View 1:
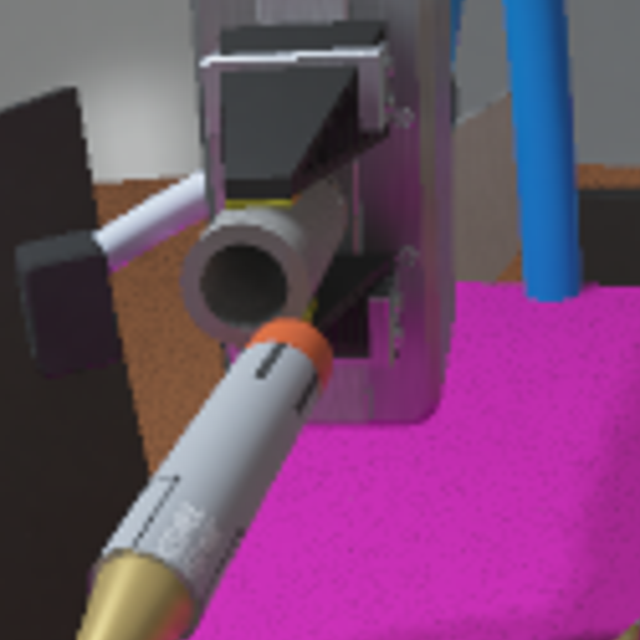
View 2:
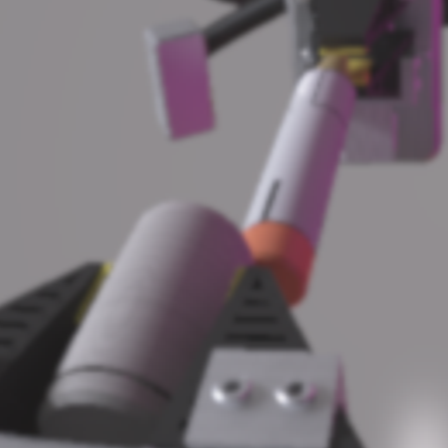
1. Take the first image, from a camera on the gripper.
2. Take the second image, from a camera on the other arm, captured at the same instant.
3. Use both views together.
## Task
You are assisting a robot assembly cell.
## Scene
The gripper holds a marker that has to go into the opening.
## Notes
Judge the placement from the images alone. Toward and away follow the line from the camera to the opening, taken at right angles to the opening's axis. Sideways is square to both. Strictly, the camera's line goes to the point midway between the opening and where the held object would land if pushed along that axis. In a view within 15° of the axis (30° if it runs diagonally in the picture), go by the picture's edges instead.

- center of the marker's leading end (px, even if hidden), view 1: (292, 357)
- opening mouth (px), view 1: (243, 287)
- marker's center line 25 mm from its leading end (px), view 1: (252, 421)
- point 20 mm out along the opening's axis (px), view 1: (217, 327)
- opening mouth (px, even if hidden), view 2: (192, 254)
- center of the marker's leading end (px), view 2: (266, 285)
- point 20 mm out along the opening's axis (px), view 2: (217, 199)
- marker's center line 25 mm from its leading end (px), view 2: (290, 207)
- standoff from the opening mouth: 1.4 mm
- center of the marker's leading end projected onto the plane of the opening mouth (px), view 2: (265, 290)
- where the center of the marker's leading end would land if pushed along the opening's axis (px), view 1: (294, 354)

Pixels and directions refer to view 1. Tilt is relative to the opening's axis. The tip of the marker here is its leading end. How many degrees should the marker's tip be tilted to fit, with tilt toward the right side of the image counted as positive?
-4°

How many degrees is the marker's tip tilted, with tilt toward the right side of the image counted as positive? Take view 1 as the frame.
4°

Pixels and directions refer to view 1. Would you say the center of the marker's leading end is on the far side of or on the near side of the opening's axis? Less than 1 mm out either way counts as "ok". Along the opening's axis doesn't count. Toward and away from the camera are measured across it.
far side

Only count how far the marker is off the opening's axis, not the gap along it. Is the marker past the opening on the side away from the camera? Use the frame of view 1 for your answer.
Yes

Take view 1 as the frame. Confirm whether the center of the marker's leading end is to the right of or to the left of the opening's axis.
right

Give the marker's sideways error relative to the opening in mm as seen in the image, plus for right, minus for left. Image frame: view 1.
+14.3 mm

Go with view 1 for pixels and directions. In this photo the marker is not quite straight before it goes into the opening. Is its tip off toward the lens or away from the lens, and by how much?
Toward the lens, 5°

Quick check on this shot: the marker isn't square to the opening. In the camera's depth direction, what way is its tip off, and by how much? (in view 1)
Toward the camera, 5°
